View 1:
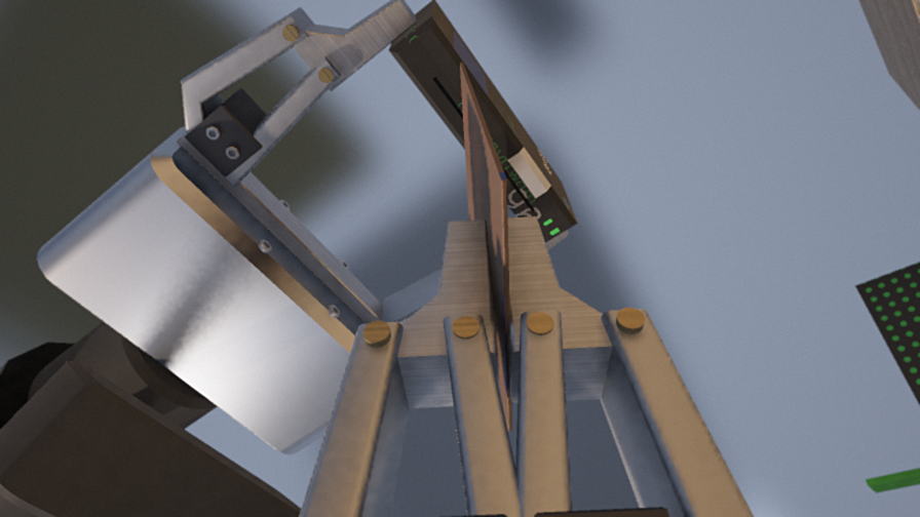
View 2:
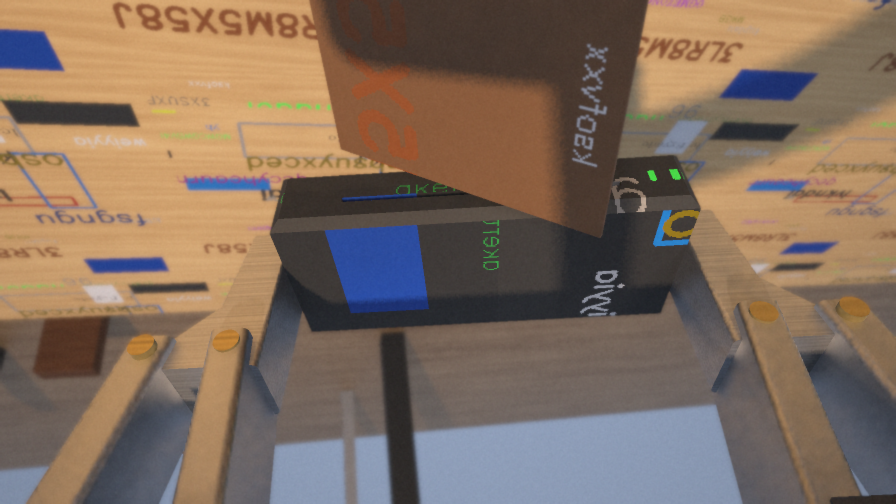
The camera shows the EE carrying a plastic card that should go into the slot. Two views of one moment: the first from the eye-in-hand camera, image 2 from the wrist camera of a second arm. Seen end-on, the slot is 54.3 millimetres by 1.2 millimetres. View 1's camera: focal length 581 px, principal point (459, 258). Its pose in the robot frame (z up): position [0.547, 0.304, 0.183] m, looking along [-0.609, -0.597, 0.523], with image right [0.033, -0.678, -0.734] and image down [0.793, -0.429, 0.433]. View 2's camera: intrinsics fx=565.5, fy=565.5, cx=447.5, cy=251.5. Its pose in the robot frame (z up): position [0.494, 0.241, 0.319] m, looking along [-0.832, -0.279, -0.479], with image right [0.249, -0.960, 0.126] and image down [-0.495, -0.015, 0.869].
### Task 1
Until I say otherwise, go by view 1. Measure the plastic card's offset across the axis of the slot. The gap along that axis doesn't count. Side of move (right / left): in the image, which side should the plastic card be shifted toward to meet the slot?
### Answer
Right
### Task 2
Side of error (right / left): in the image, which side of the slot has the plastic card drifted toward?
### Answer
Left
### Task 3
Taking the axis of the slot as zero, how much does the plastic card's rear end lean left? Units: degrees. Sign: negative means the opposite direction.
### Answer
-4
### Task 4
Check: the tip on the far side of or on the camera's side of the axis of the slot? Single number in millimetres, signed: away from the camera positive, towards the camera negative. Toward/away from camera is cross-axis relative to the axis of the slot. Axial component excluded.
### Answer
-1.2
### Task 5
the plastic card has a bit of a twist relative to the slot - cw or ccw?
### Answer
cw
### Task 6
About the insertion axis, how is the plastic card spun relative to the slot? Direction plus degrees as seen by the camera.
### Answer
CW 33°
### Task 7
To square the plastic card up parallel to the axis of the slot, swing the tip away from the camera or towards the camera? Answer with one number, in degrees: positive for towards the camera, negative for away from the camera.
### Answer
1
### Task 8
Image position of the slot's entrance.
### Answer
(487, 148)
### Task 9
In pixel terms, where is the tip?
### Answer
(466, 153)
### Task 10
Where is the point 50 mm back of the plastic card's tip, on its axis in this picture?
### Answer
(485, 229)
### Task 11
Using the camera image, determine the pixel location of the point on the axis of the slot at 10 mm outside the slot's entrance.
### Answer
(488, 161)
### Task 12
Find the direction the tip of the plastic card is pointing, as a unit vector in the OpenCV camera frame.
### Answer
[-0.07, -0.50, 0.86]
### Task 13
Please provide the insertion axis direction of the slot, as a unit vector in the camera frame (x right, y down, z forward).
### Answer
[-0.01, -0.53, 0.85]
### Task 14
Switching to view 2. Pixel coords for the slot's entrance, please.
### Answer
(480, 191)
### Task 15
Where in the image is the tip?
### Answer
(458, 188)
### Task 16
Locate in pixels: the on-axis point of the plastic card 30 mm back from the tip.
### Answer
(451, 24)
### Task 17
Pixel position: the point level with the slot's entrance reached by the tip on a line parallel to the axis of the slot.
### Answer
(459, 210)
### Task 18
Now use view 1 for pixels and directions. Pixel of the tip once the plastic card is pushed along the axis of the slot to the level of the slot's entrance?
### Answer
(466, 147)
